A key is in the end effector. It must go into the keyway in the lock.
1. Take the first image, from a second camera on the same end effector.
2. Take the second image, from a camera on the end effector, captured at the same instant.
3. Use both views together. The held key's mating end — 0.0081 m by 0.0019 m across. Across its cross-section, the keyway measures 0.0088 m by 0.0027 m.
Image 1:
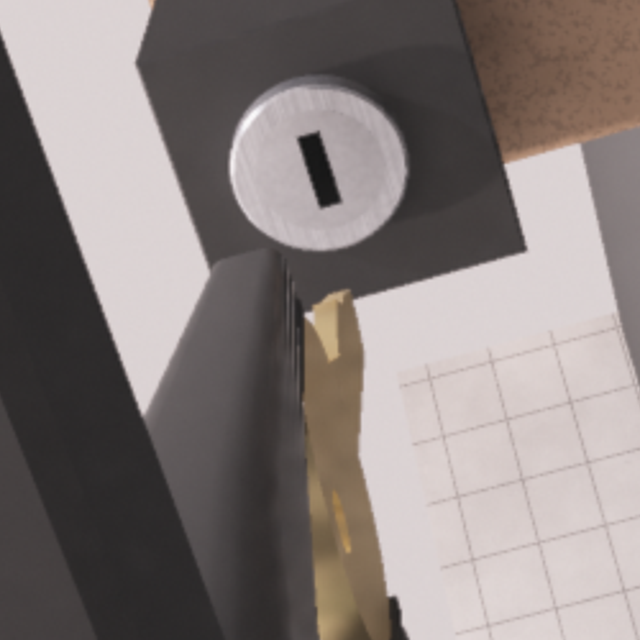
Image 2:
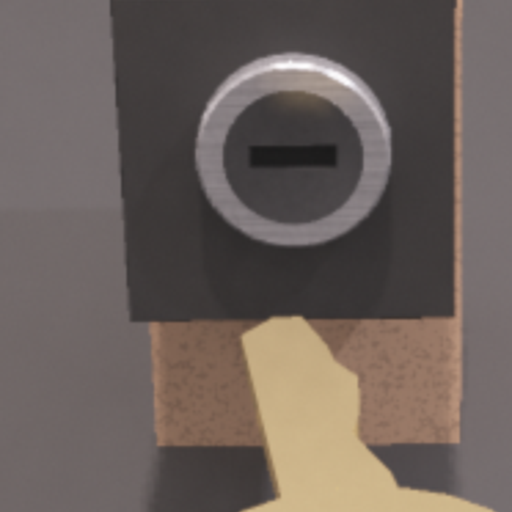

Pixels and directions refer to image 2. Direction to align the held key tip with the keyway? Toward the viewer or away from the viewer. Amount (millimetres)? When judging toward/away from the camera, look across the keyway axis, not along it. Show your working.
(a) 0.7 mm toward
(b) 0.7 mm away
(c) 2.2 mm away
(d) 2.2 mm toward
Image 2: tip at (286, 328), keyway at (293, 158)
Image 1: tip at (343, 304), keyway at (319, 170)
Let g be the gap along the axis, d the offset away from image 2's camera, and s the offset to the right in image 2
s ≈ 1.1 mm
In image 2 it looks 13.9 mm out along the axis: 0.32 g + 0.95 d - 0.01 s = 13.9
In image 1 it looks 12.0 mm out along the axis: 0.36 g - 0.15 d - 0.92 s = 12.0
Solving: g = 37.0 mm, d = 2.2 mm
So: d
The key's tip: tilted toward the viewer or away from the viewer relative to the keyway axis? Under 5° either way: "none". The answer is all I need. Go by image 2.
none
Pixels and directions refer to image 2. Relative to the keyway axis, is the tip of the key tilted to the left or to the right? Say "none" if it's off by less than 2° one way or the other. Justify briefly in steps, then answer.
Tip at (286, 328)
30 mm back along its center line: (341, 505)
If it were straight, that would be at (269, 508)
The difference has a component of 71.6 px to the right
At about 14.9 px/mm, that's 71.6 / 14.9 = 4.8 mm
Its back end leans asin(4.8 / 30) = 9° that way, so its tip points to the left
So: Left
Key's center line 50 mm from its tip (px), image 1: (317, 539)
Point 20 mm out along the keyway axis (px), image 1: (319, 244)
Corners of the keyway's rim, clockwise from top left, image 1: (295, 137), (319, 130), (343, 202), (319, 209)
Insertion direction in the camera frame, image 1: [0.00, -0.34, 0.94]
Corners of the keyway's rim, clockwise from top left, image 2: (248, 145), (337, 144), (337, 170), (249, 171)
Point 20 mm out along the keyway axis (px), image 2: (284, 229)
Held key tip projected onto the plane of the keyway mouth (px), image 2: (301, 180)
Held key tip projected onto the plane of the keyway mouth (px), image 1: (338, 157)
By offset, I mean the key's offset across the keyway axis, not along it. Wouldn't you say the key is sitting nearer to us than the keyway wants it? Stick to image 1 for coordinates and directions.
Yes
